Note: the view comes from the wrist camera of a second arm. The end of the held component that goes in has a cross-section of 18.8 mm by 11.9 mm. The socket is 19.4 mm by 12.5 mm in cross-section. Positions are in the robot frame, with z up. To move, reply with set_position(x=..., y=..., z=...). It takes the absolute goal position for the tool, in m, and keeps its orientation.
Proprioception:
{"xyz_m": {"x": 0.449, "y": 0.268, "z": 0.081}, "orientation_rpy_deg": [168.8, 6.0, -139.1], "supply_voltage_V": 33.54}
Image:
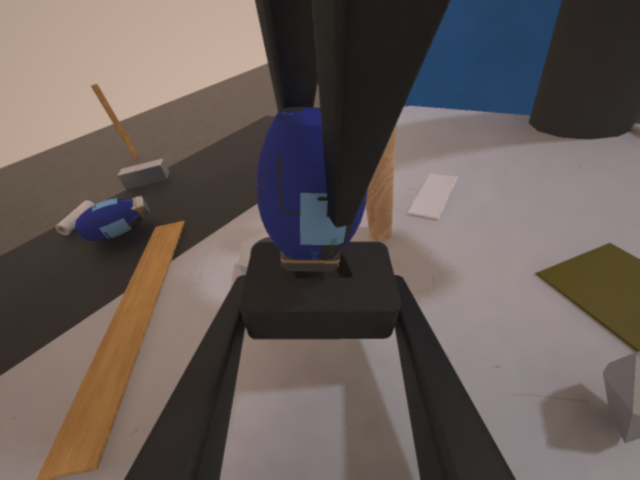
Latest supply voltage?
33.54 V

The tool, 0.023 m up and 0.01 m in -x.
set_position(x=0.439, y=0.268, z=0.104)
